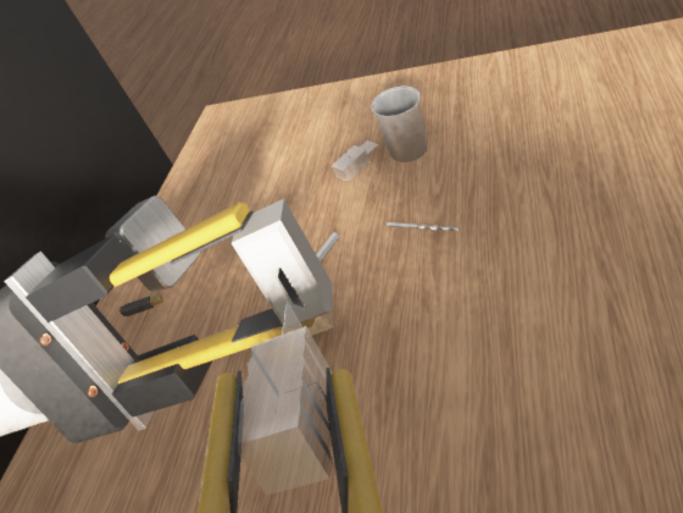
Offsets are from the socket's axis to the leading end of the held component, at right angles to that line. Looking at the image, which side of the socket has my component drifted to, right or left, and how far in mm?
Right, 3.4 mm

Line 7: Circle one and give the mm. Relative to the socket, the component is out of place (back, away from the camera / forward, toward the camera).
Back, away from the camera, 5.0 mm

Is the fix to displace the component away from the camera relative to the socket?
No

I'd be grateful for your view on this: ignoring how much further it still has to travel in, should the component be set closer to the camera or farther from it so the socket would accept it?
closer
